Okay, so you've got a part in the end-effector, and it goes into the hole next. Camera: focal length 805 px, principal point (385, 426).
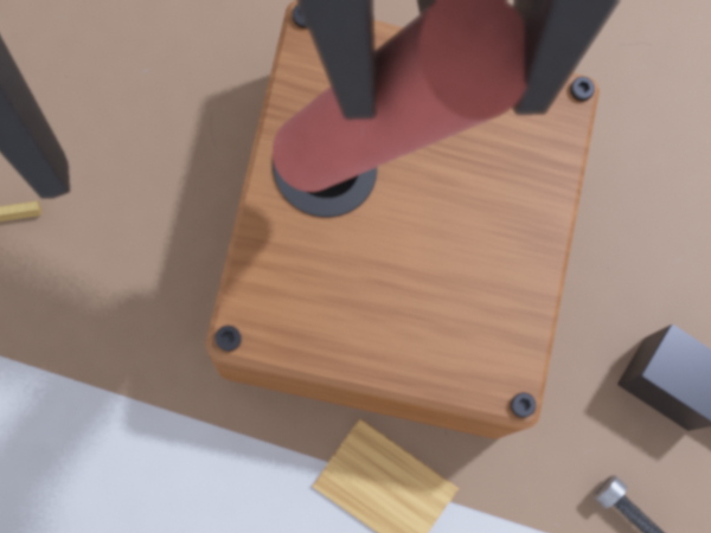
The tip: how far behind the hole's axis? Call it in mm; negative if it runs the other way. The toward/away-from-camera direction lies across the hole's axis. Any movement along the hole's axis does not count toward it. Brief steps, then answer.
Tip at (308, 153), hole at (325, 165)
Gap along the axis ≈ 22.1 mm
Pushed straight in, it lands at (306, 191)
Its miss has a component of 28.1 px toward the viewer
Scale that way ≈ 3.76 px/mm
Offset = 28.1 / 3.76 = 7.5 mm
So: -7.5

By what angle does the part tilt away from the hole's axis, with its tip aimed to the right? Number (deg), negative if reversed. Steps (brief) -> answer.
Tip at (308, 153)
50 mm back along its center line: (386, 107)
If it were straight, that would be at (314, 22)
The difference has a component of 78.8 px to the right
At about 5.96 px/mm, that's 78.8 / 5.96 = 13.2 mm
Its rear end leans asin(13.2 / 50) = 15° that way, so its tip points to the left
So: -15

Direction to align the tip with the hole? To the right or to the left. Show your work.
Tip at (308, 153), hole at (325, 165)
Gap along the axis ≈ 22.1 mm
Pushed straight in, it lands at (306, 191)
Its miss has a component of 17.1 px to the left
Scale that way ≈ 3.94 px/mm
Offset = 17.1 / 3.94 = 4.3 mm
So: Right

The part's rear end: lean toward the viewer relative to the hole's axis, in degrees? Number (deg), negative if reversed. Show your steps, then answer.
Tip at (308, 153)
50 mm back along its center line: (386, 107)
If it were straight, that would be at (314, 22)
The difference has a component of 65.2 px toward the viewer
At about 5.61 px/mm, that's 65.2 / 5.61 = 11.6 mm
Its rear end leans asin(11.6 / 50) = 13° that way, so its tip points away from the viewer
So: 13

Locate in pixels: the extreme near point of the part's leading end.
(303, 190)

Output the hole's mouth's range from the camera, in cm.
21.8 cm

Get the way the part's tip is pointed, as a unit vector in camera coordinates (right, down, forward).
[-0.36, -0.15, 0.92]

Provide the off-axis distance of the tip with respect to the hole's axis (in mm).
8.7 mm
